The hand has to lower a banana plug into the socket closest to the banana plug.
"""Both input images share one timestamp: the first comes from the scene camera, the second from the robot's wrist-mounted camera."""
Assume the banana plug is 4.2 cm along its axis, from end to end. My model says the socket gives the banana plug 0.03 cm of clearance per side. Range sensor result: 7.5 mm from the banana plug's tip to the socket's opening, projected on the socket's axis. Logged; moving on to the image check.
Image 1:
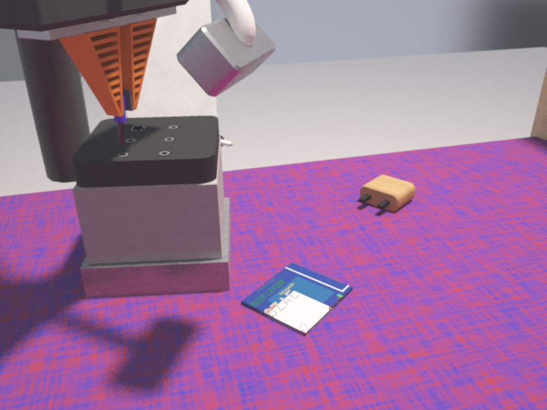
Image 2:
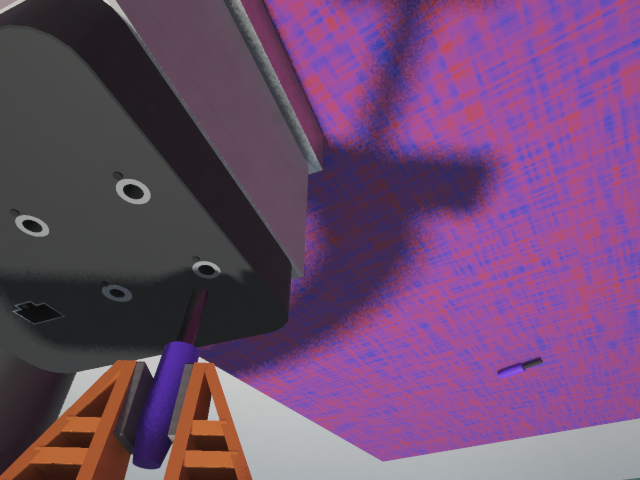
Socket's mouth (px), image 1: (122, 154)
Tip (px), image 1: (122, 145)
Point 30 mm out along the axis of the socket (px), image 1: (116, 114)
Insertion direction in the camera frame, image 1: [0.01, 0.89, 0.45]
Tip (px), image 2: (201, 290)
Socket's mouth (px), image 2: (206, 269)
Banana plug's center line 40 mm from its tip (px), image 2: (150, 452)
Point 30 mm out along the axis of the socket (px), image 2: (181, 373)
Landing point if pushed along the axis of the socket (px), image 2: (206, 268)
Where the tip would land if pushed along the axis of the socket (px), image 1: (123, 154)

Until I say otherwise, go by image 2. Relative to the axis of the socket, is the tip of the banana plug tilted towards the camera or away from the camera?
Away

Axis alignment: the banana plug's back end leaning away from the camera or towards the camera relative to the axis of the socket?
Towards

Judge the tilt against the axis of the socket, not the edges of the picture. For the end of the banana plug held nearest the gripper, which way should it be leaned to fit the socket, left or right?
right

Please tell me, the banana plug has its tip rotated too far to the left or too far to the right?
Too far to the right.

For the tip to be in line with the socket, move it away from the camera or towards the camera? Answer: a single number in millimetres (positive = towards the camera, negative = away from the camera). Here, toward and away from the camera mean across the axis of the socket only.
-0.8

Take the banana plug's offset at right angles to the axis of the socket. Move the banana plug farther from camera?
Yes
